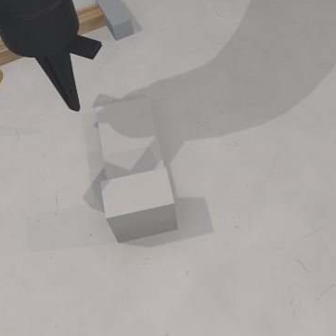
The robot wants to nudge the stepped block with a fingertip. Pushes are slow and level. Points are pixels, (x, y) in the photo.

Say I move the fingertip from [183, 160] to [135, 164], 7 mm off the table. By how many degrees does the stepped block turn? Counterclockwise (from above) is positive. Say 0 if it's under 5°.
26
